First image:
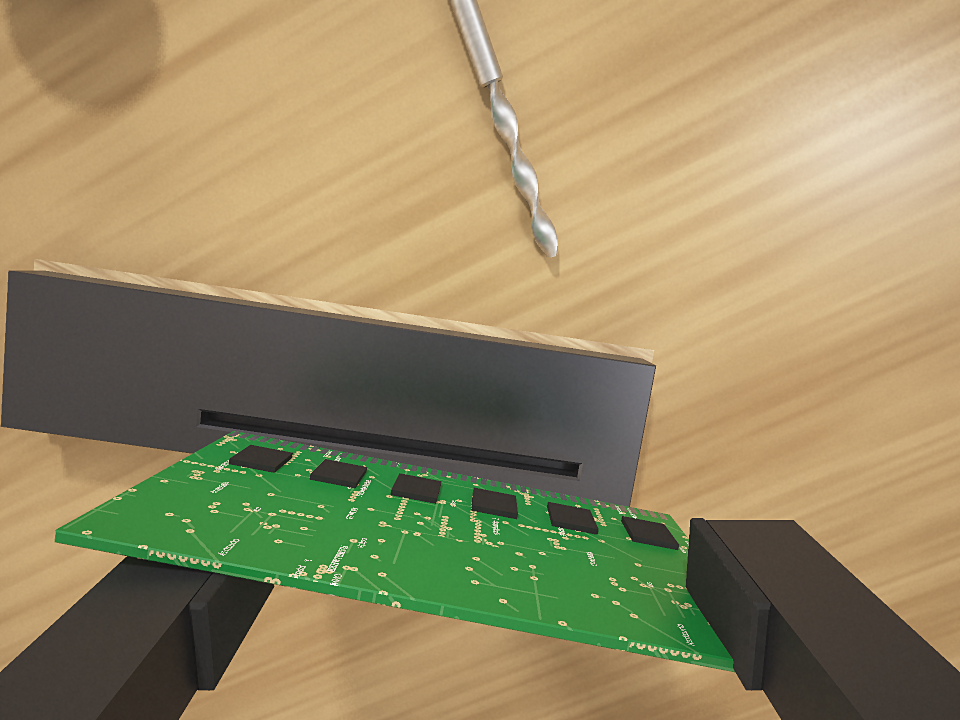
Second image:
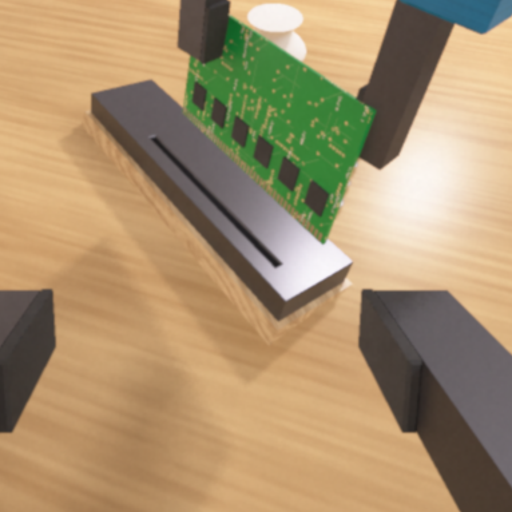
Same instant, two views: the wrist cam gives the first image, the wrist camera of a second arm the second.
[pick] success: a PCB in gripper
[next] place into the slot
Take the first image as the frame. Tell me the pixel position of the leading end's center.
[451, 476]
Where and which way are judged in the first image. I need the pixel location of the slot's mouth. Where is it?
[390, 445]
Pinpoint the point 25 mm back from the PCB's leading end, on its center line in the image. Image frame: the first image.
[441, 521]
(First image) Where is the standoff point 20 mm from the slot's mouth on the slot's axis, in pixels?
[378, 471]
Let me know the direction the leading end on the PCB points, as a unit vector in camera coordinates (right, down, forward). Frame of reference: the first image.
[0.02, -0.11, 0.99]
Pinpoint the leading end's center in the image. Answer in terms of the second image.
[244, 170]
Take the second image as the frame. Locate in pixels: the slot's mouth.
[208, 193]
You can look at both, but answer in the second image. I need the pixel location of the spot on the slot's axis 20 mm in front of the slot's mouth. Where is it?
[215, 157]
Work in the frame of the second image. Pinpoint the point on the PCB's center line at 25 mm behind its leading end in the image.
[256, 115]
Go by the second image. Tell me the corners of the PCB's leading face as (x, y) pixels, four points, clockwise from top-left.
[184, 115], [187, 115], [321, 240], [317, 241]
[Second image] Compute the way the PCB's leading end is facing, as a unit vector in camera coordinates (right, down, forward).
[-0.14, 0.80, 0.58]
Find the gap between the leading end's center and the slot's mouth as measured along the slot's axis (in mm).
23.6
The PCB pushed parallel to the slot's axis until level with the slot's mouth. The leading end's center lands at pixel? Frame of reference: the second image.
[234, 213]
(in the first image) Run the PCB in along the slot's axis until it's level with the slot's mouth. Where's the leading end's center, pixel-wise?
[454, 444]
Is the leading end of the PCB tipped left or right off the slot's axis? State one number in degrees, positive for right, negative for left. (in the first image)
2
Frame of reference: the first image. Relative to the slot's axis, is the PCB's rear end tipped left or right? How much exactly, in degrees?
2° left
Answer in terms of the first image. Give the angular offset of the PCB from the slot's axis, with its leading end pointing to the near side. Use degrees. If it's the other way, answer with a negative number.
-1
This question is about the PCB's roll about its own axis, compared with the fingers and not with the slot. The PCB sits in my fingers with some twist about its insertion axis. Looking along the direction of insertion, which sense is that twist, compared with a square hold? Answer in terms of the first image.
Clockwise
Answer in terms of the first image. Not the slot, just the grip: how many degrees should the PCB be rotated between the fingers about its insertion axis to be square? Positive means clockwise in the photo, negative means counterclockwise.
-11°
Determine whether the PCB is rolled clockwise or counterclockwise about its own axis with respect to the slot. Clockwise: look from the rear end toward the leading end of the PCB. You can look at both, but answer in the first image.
clockwise
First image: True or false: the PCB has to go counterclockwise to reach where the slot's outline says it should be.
True.
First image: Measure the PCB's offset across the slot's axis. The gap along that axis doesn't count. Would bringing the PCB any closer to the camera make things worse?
Yes
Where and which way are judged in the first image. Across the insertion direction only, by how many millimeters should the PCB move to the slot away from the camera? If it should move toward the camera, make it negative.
+4.4 mm
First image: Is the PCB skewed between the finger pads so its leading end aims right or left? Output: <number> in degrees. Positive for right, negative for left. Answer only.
1
